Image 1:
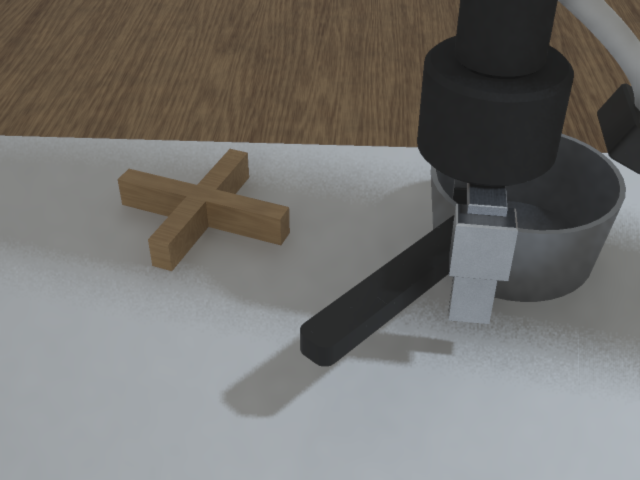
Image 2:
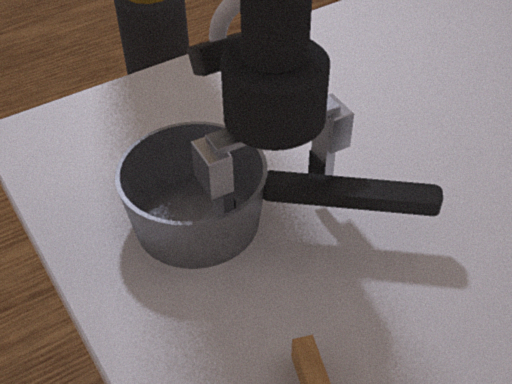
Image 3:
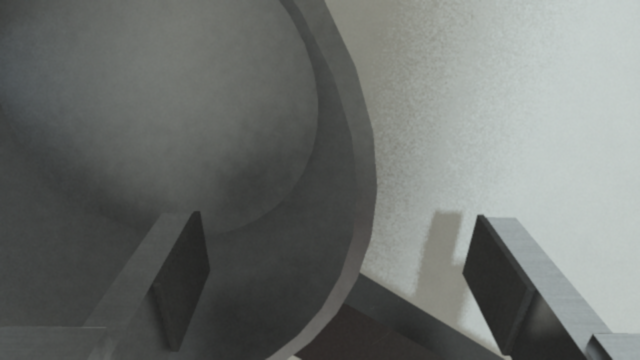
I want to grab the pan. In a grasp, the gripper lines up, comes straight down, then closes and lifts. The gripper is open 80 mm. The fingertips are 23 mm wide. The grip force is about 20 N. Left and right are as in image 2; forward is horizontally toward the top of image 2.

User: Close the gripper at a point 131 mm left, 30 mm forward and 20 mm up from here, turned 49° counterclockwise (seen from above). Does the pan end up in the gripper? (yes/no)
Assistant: no
